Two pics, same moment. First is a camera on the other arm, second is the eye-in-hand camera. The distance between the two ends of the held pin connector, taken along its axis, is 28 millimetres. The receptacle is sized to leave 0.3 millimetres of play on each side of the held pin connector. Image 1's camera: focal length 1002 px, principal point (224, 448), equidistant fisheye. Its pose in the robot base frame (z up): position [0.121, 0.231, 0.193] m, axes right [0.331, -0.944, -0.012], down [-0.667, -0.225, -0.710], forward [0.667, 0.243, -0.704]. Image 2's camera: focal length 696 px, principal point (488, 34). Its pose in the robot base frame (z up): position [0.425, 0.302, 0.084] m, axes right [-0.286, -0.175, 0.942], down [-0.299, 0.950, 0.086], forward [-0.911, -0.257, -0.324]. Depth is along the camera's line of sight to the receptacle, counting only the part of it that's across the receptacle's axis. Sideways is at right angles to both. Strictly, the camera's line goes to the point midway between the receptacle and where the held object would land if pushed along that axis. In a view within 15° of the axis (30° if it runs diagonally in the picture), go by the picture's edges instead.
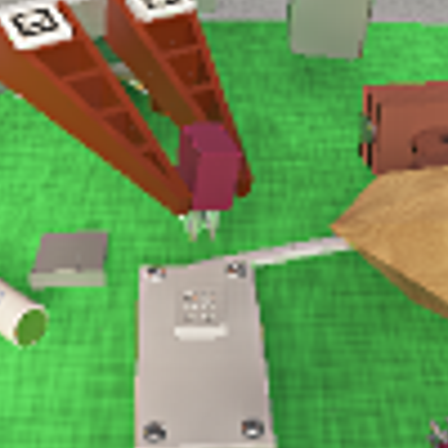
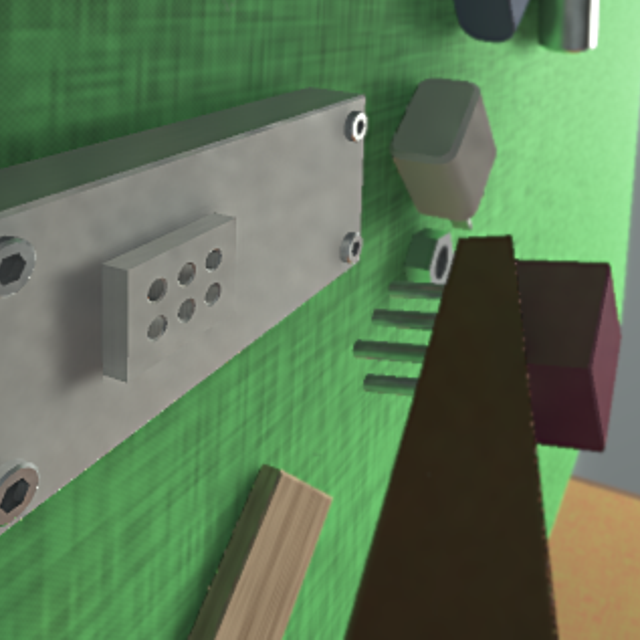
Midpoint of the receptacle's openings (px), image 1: (199, 306)
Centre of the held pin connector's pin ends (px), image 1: (196, 228)
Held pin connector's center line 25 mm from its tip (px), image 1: (209, 149)
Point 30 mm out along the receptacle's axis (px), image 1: (196, 219)
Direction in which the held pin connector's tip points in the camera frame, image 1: [-0.15, 0.70, 0.70]
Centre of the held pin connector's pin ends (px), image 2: (380, 333)
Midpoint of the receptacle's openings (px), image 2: (186, 292)
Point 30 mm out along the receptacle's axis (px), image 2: (386, 344)
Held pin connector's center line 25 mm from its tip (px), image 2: (578, 348)
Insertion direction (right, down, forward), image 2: [-0.94, -0.09, 0.32]
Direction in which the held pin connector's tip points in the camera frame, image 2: [-0.94, 0.07, 0.32]
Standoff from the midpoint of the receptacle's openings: 28.2 mm
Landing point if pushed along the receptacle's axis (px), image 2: (196, 287)
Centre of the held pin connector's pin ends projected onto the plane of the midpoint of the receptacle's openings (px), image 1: (199, 310)

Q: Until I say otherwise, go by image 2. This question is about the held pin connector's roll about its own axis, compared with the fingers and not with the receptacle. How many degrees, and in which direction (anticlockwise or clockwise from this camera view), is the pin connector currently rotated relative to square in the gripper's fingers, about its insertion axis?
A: 12°, clockwise

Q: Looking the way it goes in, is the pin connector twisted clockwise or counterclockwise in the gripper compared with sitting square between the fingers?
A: It's twisted clockwise in the gripper.

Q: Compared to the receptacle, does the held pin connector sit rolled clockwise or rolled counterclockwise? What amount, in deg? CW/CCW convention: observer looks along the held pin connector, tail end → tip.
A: Counterclockwise, 16°

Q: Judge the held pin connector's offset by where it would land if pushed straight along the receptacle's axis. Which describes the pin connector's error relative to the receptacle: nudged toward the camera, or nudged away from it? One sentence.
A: It's nudged away from the camera.

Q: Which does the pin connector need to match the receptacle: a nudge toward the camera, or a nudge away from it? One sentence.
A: It needs a nudge toward the camera.

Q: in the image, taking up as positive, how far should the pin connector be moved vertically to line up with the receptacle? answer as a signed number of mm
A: -0.9 mm

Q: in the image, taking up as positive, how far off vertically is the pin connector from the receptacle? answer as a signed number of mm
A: +0.9 mm
